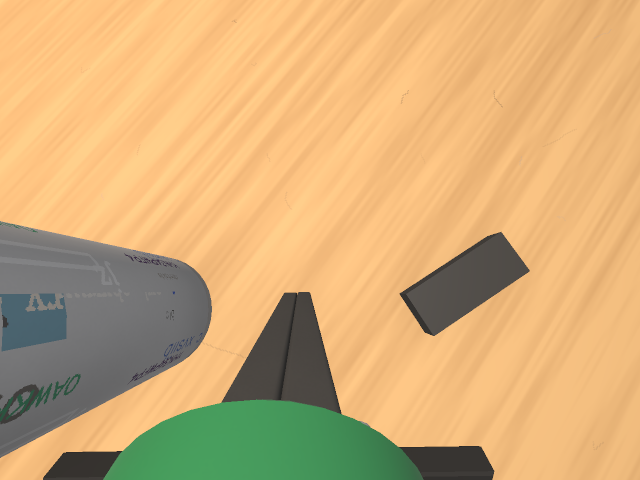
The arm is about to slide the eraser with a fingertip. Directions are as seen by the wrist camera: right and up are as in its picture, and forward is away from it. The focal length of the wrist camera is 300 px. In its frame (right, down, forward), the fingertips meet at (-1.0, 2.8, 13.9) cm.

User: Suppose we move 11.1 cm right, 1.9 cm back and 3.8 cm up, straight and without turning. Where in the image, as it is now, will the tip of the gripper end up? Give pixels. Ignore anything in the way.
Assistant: (573, 214)

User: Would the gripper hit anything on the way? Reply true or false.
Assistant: false

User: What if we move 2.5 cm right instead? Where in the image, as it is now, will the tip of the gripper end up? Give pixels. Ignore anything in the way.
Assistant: (351, 299)

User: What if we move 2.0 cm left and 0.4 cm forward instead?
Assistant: (257, 297)
